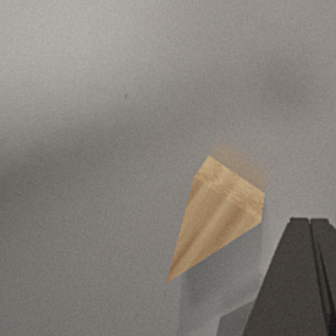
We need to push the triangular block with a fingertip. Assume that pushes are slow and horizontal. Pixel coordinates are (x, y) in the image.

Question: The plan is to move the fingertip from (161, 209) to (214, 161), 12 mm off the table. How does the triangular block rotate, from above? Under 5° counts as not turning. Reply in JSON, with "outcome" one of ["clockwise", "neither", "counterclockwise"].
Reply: {"outcome": "clockwise"}
